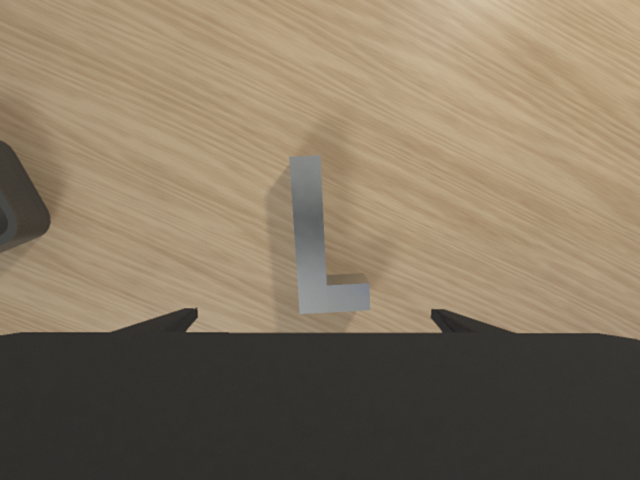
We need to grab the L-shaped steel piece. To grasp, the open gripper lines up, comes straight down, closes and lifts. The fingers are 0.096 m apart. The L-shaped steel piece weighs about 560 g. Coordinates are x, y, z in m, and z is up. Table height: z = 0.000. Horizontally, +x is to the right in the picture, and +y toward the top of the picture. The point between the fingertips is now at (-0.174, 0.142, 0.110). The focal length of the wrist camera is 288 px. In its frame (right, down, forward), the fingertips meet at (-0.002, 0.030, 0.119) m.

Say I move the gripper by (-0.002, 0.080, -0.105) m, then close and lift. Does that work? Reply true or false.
false

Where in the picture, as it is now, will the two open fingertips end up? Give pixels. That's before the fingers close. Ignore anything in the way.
(245, 144) and (379, 145)

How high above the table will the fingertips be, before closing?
0.004 m

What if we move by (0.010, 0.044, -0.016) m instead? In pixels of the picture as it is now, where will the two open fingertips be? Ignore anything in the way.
(227, 201) and (445, 203)

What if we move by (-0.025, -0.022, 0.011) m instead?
(125, 379) and (373, 379)
